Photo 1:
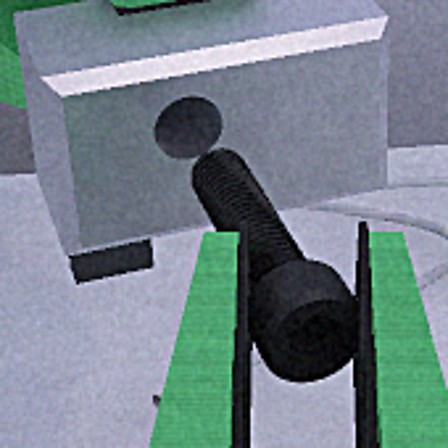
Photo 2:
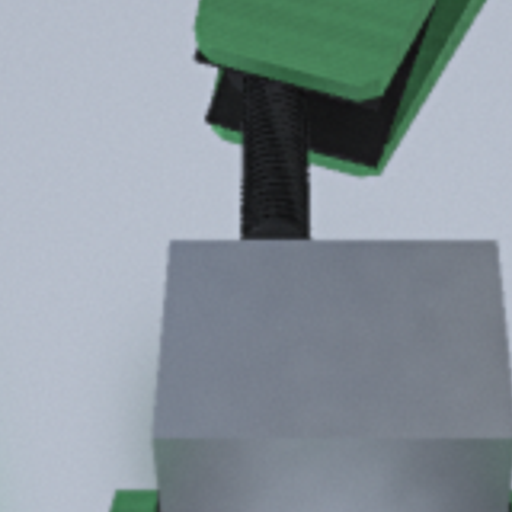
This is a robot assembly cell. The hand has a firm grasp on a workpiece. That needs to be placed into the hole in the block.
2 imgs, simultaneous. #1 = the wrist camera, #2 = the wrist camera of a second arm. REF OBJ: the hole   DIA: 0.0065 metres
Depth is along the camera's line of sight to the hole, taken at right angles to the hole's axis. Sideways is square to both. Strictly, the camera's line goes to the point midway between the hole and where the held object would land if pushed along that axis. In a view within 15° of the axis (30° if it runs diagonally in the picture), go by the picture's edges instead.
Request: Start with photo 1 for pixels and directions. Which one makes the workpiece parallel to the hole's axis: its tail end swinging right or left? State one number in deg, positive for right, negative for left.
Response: 0

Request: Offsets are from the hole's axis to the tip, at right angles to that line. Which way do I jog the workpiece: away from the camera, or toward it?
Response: away

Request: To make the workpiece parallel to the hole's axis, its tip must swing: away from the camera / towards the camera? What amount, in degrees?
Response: 1° towards
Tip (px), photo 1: (217, 172)
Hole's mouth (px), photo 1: (188, 128)
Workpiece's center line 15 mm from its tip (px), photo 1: (271, 264)
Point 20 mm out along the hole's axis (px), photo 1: (255, 241)
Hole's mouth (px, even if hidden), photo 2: (293, 369)
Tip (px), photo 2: (275, 250)
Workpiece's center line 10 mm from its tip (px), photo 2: (275, 154)
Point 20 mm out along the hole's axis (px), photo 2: (296, 166)
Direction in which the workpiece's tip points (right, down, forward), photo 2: [0.02, 0.76, -0.65]
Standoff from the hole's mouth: 10.8 mm
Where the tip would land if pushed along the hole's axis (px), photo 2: (272, 365)
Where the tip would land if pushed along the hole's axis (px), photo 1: (183, 116)
